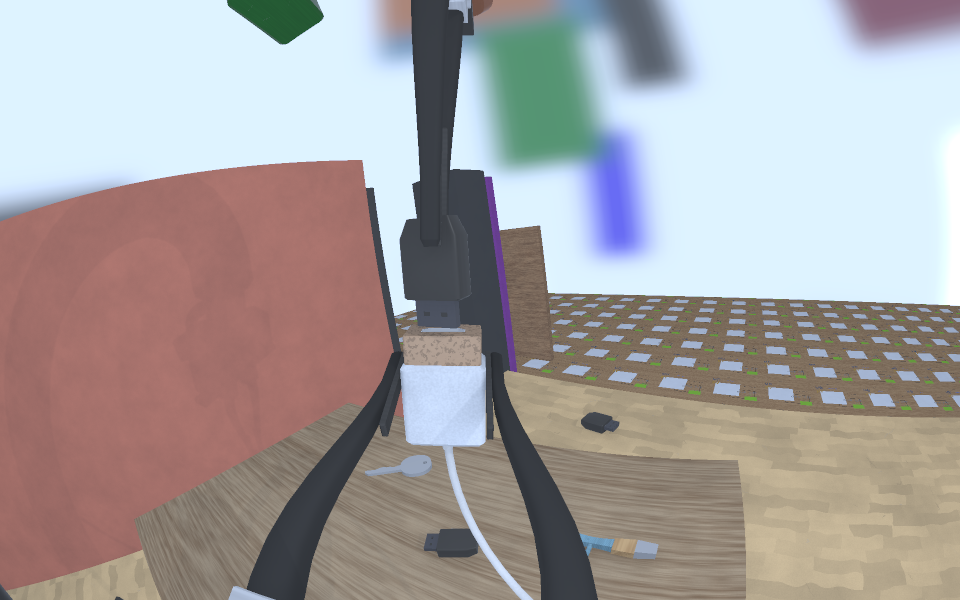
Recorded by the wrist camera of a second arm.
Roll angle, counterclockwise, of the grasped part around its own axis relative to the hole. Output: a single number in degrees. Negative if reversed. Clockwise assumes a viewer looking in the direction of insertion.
-23
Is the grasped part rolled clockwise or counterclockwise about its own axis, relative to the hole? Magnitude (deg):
Clockwise, 23°
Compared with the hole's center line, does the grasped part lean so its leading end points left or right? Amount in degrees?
Right, 4°
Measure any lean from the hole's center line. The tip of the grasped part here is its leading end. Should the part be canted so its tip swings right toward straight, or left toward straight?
Left
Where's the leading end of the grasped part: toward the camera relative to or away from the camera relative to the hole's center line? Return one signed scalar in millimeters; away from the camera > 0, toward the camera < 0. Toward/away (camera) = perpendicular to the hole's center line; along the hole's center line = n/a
-8.7
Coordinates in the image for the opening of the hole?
(443, 330)
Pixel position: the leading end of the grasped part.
(440, 325)
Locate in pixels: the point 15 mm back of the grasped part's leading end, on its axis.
(436, 278)
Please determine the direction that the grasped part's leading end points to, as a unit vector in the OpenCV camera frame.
[0.06, 0.98, 0.19]
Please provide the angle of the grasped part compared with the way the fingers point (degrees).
4°
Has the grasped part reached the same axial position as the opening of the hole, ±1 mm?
No
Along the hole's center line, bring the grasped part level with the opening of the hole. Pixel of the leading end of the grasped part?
(440, 336)
